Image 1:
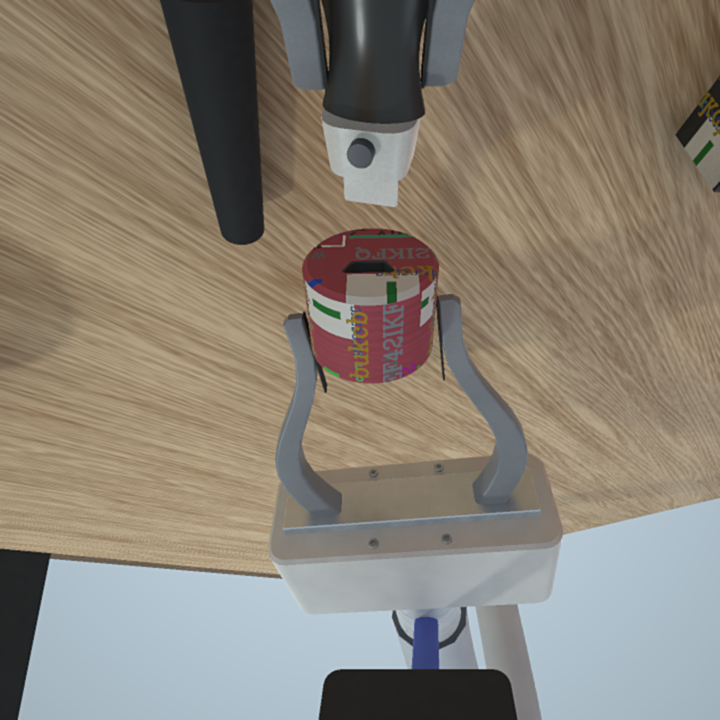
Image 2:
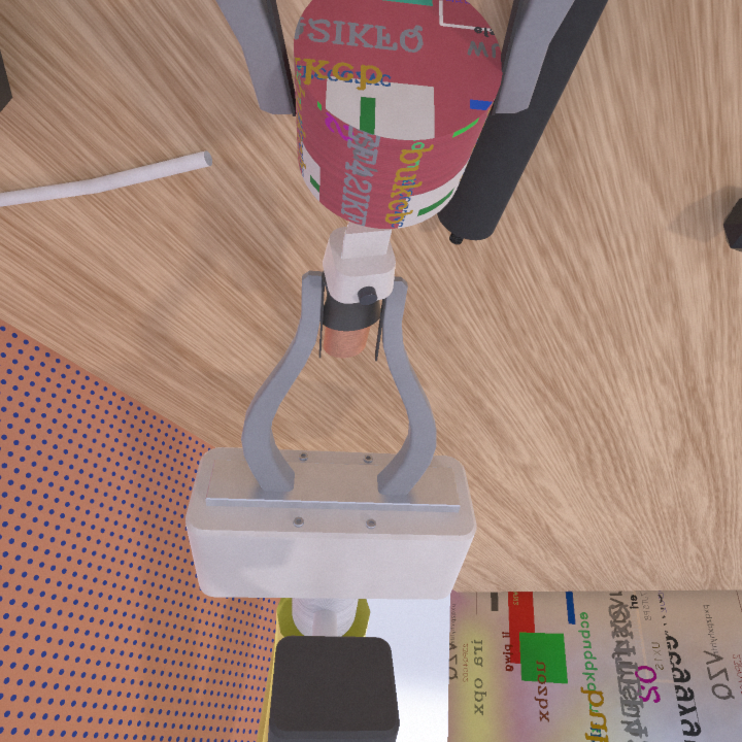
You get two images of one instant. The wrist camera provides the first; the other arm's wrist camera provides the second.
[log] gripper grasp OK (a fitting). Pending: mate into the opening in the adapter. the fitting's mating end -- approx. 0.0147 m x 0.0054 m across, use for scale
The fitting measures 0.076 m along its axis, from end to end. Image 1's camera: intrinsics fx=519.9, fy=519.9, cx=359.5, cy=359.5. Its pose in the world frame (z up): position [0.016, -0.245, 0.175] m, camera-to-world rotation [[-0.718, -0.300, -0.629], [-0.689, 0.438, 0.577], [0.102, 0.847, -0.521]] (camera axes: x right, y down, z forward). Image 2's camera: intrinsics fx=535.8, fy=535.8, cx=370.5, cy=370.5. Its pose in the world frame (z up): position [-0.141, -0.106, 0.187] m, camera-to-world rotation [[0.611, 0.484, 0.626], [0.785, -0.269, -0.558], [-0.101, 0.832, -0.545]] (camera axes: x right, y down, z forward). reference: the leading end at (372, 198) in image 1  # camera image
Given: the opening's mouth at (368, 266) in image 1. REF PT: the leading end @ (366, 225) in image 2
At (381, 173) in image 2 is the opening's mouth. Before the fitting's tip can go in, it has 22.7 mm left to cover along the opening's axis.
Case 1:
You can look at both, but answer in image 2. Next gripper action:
Tilt the fitting's tail end 9° away from the camera, pivoting on its leading end. Roll it 13° counterclockwise, as seen from its tail end. Move the fitting 1.4 mm right and 1.6 mm away from the camera. Then push it straight in.
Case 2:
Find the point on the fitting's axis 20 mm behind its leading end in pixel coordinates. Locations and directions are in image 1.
(373, 127)
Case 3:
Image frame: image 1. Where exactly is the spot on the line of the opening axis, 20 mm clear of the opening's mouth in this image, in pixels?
(366, 205)
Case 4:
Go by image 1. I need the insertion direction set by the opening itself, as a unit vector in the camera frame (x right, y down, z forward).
[0.03, 0.73, 0.68]
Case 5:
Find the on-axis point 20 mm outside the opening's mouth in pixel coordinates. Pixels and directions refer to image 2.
(373, 216)
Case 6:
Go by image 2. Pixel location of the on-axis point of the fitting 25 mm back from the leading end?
(357, 274)
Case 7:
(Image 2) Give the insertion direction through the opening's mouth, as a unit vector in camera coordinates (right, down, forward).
[0.11, -0.29, -0.95]
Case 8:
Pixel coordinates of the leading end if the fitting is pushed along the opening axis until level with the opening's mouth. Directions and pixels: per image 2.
(375, 177)
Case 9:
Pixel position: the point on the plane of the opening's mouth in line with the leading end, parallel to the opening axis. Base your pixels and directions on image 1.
(373, 269)
